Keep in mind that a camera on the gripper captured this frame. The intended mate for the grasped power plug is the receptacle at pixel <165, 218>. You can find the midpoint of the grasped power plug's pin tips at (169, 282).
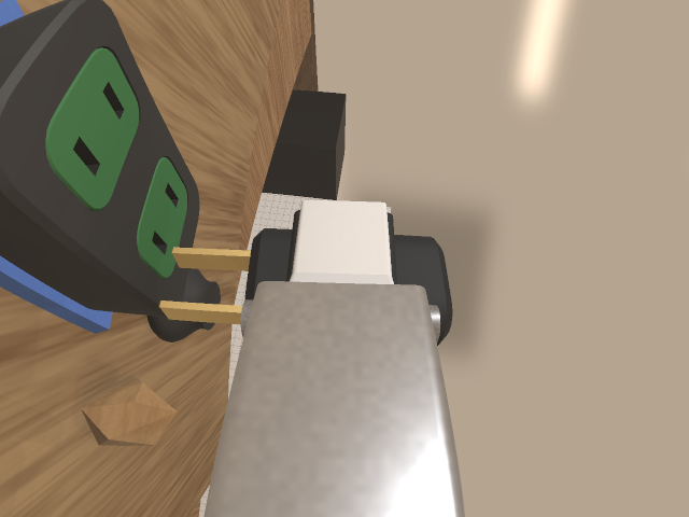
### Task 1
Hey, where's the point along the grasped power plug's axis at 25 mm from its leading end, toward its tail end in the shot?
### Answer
(283, 289)
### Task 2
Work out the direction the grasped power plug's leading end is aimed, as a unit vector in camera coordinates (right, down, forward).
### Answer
[-0.99, -0.04, -0.10]
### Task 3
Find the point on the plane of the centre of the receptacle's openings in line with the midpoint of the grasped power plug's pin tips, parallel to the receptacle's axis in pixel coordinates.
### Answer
(152, 282)
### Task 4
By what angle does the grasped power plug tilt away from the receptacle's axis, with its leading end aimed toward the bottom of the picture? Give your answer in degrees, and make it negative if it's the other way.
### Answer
-1
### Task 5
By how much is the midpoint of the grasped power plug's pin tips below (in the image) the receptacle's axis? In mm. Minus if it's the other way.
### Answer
+14
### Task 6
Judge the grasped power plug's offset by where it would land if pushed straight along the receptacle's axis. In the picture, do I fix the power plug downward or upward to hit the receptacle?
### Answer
Fix it upward in the picture.
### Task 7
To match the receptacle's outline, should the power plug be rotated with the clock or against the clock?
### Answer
against
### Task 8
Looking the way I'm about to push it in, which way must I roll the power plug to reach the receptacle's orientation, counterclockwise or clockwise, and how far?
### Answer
Counterclockwise, 8°.
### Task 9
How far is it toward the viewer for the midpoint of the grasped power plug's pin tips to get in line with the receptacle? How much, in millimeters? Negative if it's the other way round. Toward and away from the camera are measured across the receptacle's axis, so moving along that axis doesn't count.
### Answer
-6
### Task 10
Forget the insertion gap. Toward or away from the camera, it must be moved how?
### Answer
Away from the camera
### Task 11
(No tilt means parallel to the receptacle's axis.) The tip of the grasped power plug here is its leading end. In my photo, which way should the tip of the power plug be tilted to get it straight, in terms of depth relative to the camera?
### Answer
Away from the camera
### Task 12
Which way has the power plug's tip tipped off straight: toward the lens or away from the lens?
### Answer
Toward the lens, by 5°.
